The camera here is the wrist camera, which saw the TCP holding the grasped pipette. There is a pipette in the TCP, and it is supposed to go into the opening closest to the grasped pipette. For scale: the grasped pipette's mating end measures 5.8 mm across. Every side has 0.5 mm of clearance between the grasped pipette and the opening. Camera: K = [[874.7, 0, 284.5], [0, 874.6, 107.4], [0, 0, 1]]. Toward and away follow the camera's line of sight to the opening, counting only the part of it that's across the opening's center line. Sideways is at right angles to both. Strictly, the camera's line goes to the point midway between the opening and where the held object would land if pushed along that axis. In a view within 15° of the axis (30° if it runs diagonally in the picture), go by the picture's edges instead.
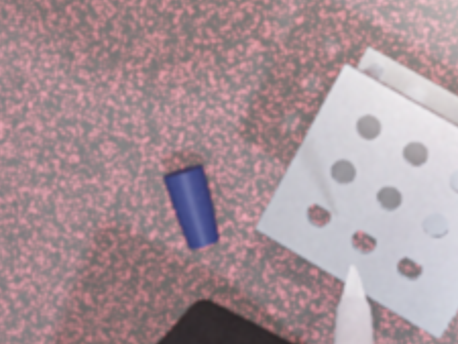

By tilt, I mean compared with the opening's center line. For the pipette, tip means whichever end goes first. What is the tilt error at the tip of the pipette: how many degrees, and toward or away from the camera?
12° away from the camera
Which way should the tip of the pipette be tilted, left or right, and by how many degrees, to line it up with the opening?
Right, 4 degrees
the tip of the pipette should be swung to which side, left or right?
right
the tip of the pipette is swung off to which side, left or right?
left
